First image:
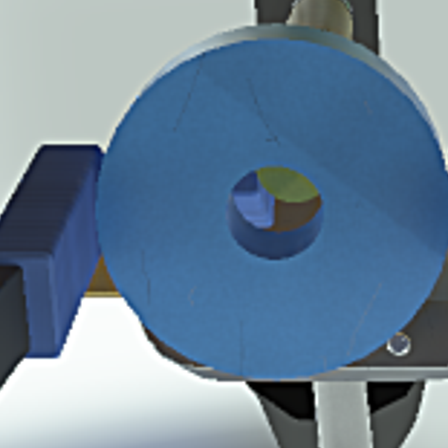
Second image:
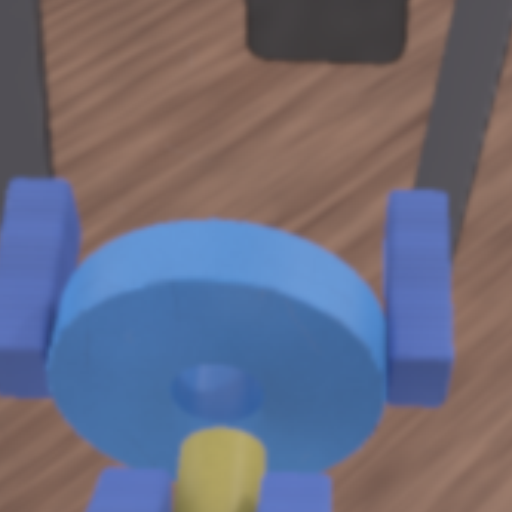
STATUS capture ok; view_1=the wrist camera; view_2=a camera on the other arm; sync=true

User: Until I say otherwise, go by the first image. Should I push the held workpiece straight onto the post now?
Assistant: No. Move the held workpiece 1 mm right. Then guide it straight on.
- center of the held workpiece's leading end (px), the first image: (278, 188)
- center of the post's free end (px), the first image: (294, 165)
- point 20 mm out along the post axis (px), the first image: (284, 215)
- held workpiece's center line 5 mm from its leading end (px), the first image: (276, 200)
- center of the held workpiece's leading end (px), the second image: (217, 393)
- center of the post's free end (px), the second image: (223, 453)
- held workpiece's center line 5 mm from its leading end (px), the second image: (221, 363)
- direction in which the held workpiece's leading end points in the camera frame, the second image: [-0.01, 0.74, -0.68]
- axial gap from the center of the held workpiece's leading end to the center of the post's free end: 9 mm
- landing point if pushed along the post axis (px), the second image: (211, 452)
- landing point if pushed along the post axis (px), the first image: (283, 167)
